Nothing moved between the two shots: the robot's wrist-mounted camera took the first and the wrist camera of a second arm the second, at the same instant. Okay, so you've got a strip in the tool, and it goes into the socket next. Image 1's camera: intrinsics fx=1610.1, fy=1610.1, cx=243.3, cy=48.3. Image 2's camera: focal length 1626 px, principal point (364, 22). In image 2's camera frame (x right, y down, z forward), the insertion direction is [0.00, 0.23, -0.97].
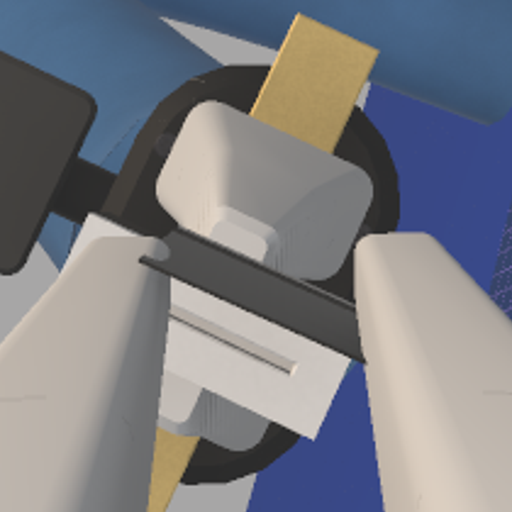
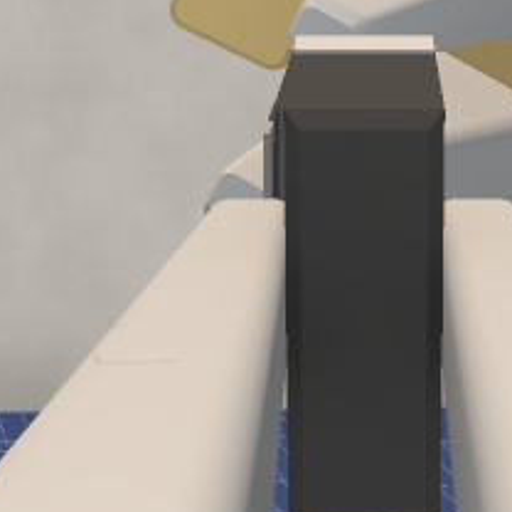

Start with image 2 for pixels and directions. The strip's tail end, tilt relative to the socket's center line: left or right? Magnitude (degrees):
2° right

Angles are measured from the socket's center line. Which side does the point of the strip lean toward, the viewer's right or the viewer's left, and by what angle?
The viewer's left, 2°

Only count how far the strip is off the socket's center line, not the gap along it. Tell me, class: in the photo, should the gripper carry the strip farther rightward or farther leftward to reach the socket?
It should carry it farther rightward.

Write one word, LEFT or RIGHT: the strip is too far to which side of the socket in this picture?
LEFT

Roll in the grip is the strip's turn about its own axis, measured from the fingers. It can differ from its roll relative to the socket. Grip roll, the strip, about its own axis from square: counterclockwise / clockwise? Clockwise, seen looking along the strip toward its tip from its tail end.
Clockwise

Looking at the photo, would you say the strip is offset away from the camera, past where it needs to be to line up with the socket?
Yes

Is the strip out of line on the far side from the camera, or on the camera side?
On the far side from the camera, 4.8 mm.

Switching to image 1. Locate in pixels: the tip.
(269, 268)

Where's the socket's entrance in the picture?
(200, 325)

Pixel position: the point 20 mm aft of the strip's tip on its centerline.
(267, 284)

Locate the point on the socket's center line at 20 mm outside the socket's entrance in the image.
(192, 341)

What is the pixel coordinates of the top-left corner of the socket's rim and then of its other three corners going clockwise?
(111, 277), (295, 364), (290, 374), (106, 287)

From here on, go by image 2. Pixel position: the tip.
(266, 247)

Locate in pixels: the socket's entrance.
(364, 215)

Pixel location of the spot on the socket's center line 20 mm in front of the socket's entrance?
(364, 147)

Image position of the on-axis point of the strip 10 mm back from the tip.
(276, 210)

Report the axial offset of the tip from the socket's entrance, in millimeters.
2.8

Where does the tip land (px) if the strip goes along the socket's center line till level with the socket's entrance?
(264, 259)

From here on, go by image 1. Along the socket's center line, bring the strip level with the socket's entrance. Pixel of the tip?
(268, 267)
